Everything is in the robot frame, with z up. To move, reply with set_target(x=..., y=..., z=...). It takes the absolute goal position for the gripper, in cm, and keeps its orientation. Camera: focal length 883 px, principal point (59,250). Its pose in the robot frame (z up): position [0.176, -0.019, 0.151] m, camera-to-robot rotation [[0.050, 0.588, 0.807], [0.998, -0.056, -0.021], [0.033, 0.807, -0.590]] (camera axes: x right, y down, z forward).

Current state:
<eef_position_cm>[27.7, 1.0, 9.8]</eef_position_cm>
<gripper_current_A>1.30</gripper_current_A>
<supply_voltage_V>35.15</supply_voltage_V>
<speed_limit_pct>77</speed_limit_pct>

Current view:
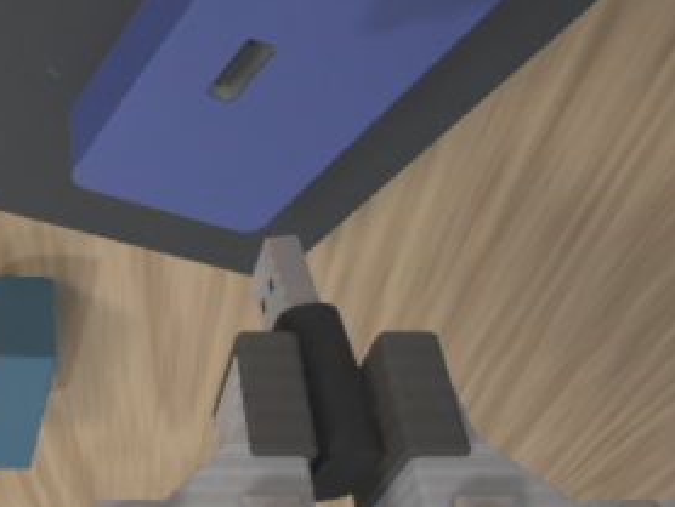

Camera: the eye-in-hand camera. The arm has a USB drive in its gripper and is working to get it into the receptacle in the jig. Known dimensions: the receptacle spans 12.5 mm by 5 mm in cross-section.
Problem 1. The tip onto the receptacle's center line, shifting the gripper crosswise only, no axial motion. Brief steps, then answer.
Now at [27.7, 1.0, 9.8]
Move by [-0.1, 0.1, 0.0]
x: 27.7 - 0.1 = 27.6
y: 1.0 + 0.1 = 1.1
z: 9.8 + 0.0 = 9.8
Final answer: set_target(x=27.6, y=1.1, z=9.8)
